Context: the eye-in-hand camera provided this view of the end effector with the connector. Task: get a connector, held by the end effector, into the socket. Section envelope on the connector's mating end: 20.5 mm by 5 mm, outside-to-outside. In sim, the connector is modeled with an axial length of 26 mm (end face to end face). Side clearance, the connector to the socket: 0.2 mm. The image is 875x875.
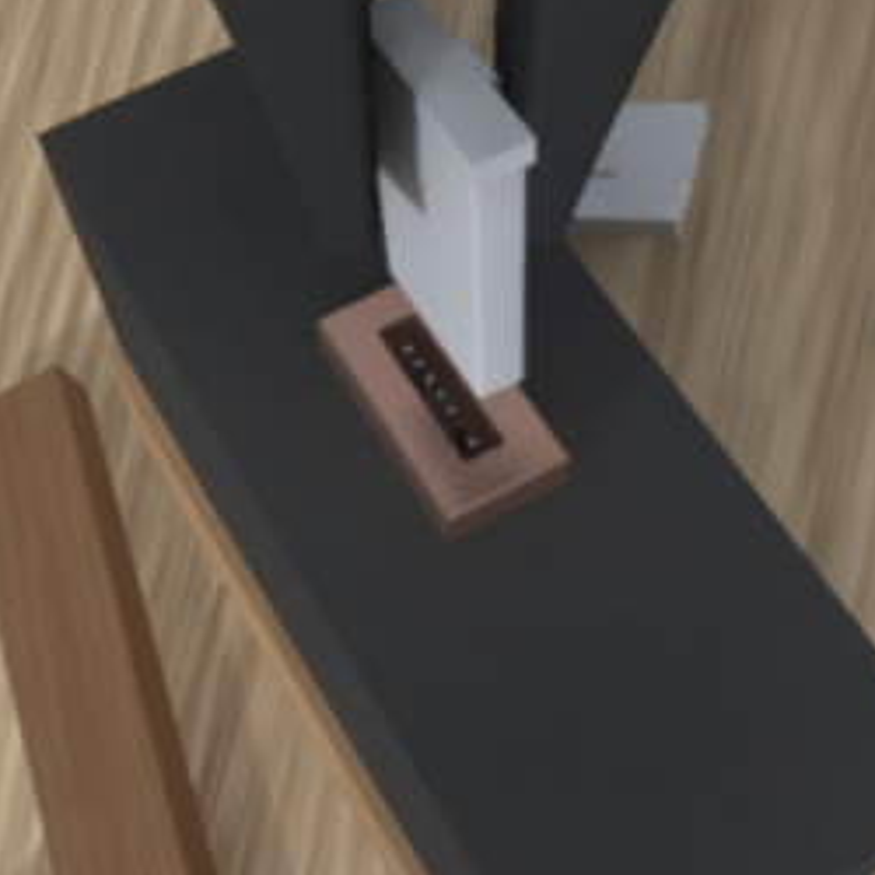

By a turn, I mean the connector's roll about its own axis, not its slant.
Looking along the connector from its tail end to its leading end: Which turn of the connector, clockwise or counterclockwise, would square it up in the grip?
Clockwise
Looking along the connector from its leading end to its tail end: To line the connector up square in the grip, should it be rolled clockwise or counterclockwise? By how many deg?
Counterclockwise, 23°
